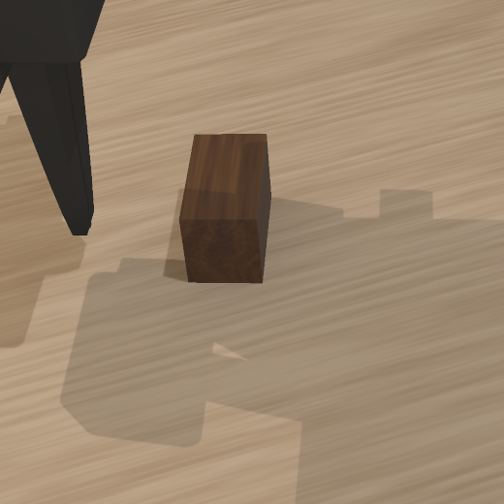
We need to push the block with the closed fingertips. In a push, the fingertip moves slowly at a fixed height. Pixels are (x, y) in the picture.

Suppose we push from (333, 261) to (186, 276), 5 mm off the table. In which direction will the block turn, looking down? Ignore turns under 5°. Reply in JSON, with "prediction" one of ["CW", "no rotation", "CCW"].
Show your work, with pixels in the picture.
In the picture, it goes mostly left.
The center of mass is at (227, 207). Projected to the push's height, it's at (230, 227).
The push's line passes below the center of mass.
Pushing left, below the center of mass, turns it clockwise.
Answer: {"prediction": "CW"}
